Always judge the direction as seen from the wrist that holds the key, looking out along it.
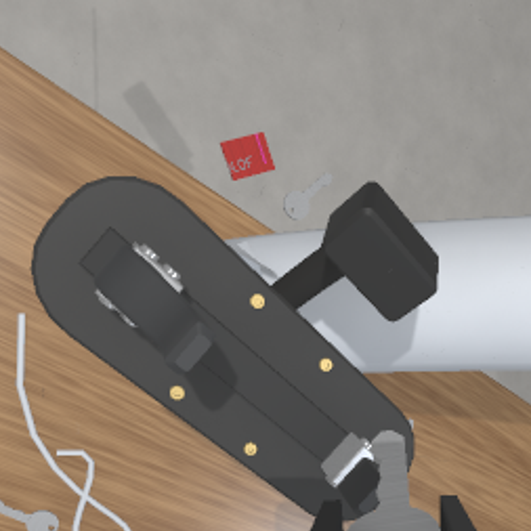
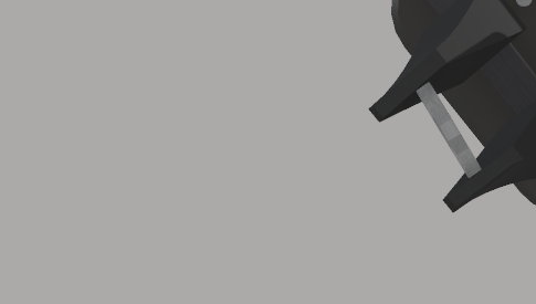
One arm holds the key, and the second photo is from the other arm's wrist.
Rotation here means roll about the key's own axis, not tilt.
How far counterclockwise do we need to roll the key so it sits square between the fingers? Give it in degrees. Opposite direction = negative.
-8

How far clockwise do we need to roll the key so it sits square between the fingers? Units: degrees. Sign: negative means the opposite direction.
+8

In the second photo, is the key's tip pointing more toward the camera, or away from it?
toward

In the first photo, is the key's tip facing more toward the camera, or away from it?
away
